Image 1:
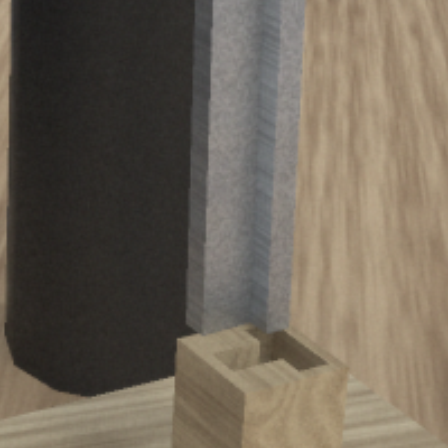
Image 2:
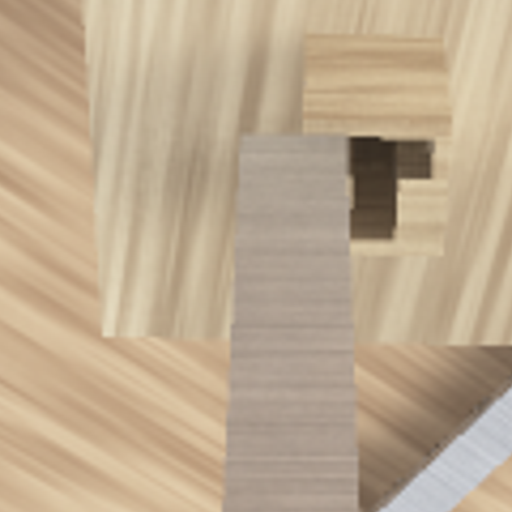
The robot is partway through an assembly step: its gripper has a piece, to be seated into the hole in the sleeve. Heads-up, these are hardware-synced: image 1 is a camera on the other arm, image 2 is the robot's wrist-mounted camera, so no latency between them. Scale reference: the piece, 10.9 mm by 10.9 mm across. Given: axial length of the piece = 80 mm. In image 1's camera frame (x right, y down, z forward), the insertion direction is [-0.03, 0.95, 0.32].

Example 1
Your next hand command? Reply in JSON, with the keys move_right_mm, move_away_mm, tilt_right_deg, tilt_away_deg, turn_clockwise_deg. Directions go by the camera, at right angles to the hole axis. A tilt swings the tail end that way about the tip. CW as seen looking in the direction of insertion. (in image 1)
{"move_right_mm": 4.3, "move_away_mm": -7.4, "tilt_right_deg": 1, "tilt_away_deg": 2, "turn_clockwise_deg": 1}
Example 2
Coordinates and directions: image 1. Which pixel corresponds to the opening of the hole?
(262, 352)
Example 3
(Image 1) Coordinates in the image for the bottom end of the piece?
(229, 319)
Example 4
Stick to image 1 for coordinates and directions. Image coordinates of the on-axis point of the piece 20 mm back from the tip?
(235, 177)
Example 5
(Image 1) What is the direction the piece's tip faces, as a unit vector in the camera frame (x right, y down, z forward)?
[0.00, 0.94, 0.34]
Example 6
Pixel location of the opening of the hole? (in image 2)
(374, 190)
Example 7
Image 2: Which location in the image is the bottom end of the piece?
(293, 182)
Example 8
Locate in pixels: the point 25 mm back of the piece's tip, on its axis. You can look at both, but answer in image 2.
(292, 316)
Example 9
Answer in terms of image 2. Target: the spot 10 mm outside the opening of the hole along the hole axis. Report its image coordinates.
(376, 237)
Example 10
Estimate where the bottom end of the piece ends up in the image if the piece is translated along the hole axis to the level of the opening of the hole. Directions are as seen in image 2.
(293, 180)
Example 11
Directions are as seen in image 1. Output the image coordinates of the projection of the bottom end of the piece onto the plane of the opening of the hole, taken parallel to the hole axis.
(229, 322)
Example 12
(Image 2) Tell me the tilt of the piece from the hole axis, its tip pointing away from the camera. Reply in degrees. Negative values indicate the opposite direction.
-2
